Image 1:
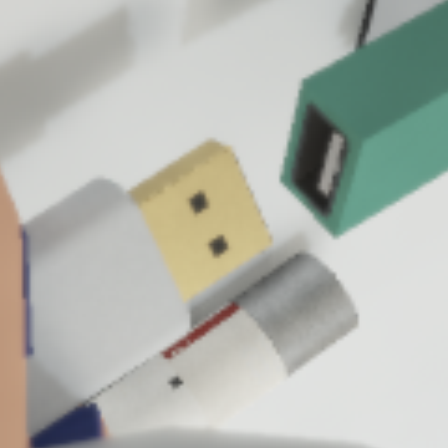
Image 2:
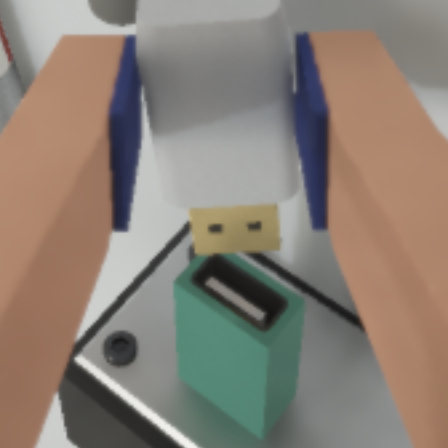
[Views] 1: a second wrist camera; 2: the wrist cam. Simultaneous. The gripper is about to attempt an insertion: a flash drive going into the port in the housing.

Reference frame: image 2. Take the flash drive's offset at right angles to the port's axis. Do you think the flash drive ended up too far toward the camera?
No

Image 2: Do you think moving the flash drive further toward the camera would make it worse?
No

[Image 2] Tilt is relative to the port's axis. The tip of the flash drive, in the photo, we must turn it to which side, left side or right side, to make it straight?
left

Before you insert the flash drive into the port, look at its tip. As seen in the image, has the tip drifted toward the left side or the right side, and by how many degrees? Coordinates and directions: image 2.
The right side, 5 degrees

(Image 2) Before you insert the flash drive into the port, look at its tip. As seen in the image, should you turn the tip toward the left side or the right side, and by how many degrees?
The left side, 5 degrees

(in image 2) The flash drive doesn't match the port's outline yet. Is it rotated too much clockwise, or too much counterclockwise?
It's rotated too much counterclockwise.

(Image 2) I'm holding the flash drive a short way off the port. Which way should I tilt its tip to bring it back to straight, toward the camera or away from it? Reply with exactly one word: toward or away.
away

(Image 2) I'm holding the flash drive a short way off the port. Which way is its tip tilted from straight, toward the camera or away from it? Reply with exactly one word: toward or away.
toward
